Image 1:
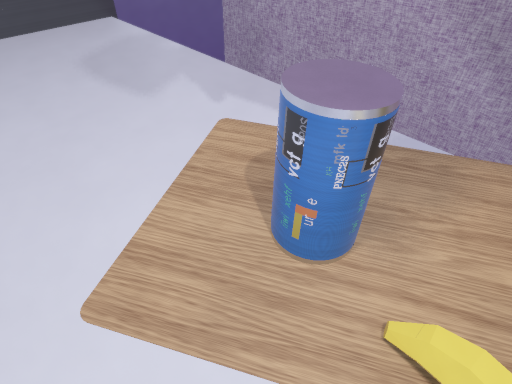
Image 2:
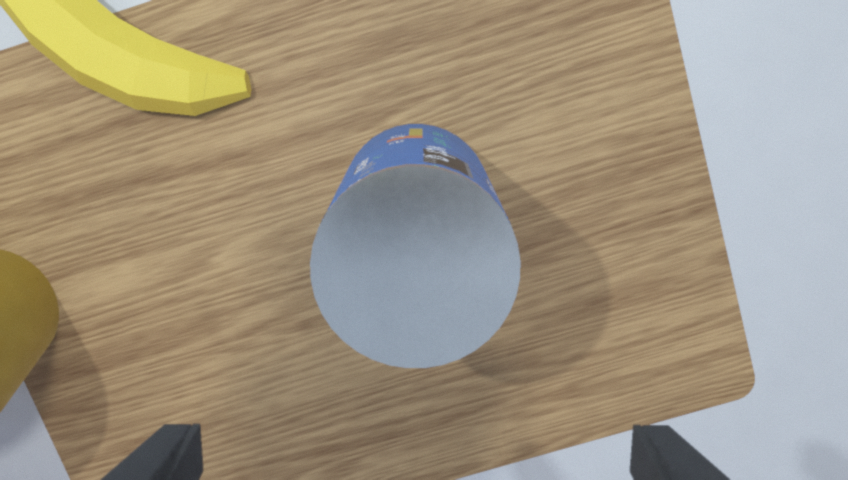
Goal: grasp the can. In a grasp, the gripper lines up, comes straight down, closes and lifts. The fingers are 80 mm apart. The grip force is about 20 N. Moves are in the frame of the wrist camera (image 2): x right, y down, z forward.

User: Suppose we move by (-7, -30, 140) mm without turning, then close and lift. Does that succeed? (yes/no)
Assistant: yes

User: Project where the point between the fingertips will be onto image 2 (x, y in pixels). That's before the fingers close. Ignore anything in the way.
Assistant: (400, 264)

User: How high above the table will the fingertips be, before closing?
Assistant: 86 mm
